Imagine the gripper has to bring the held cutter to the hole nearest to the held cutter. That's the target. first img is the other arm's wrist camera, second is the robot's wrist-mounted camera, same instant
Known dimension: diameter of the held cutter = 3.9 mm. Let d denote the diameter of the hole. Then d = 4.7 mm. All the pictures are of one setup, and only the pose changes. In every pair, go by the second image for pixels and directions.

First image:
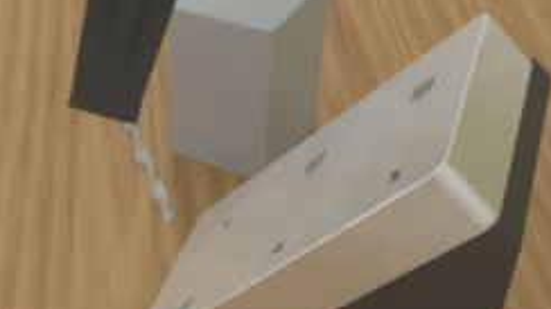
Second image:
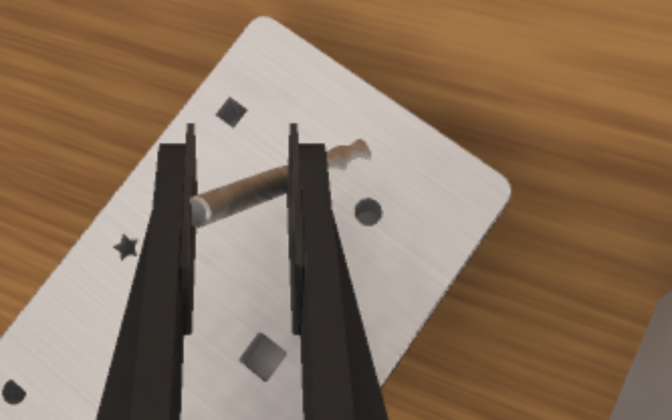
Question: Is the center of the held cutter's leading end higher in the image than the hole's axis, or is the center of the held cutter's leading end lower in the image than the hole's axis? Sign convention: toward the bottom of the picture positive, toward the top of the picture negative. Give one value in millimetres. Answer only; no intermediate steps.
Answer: -8.2
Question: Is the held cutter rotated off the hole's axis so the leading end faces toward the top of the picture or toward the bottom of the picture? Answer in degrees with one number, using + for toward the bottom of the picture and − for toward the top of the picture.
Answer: -20

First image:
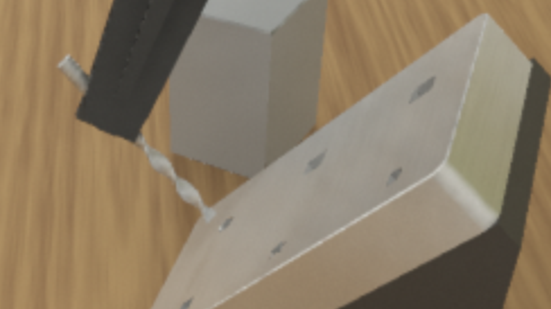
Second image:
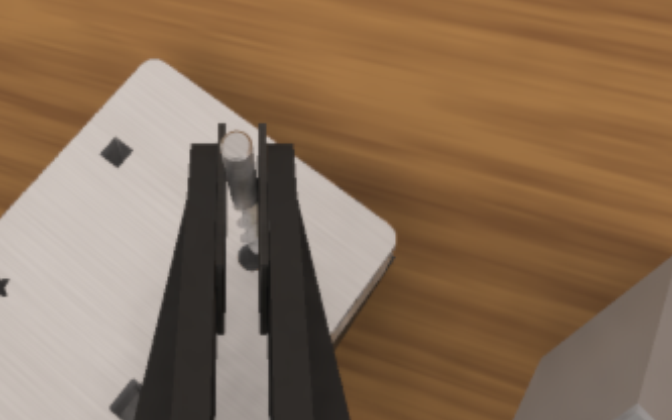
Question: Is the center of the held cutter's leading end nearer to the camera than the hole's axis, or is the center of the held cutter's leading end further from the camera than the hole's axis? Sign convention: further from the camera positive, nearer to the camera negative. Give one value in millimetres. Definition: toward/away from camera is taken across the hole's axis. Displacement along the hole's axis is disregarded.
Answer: 1.3
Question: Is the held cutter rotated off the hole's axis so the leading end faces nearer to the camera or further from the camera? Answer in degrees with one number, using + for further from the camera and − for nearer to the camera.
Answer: 3

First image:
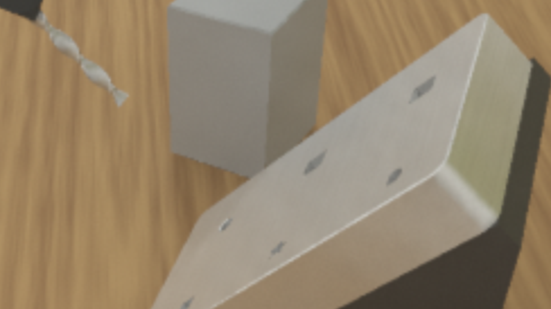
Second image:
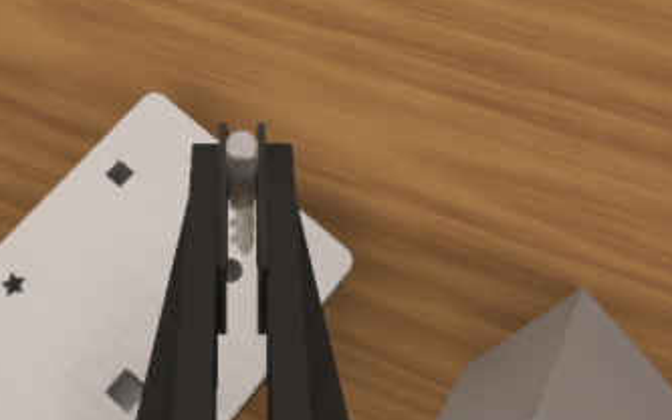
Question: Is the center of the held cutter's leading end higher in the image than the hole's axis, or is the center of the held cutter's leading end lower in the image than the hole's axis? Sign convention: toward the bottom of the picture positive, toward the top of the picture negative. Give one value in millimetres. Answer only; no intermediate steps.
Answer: 4.4
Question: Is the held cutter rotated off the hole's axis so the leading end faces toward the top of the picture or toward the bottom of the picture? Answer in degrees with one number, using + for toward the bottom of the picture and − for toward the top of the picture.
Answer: 0

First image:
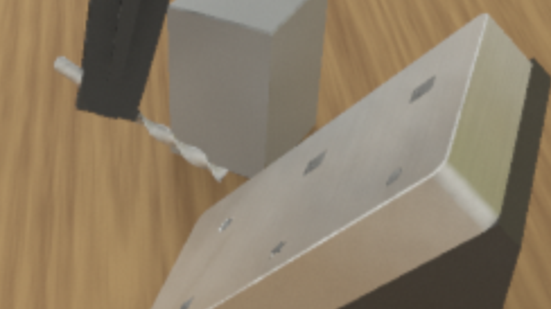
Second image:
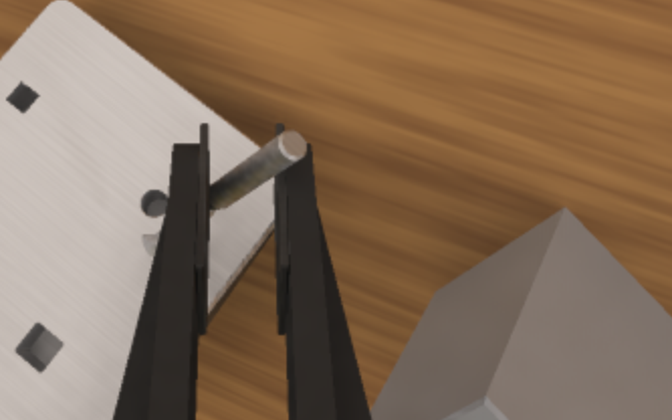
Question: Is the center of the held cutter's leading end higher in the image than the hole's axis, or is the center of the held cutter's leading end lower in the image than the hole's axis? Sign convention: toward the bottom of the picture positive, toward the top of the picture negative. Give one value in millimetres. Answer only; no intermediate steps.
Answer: 7.9
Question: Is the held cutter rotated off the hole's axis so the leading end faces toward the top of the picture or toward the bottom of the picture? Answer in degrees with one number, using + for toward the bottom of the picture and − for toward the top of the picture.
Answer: 9
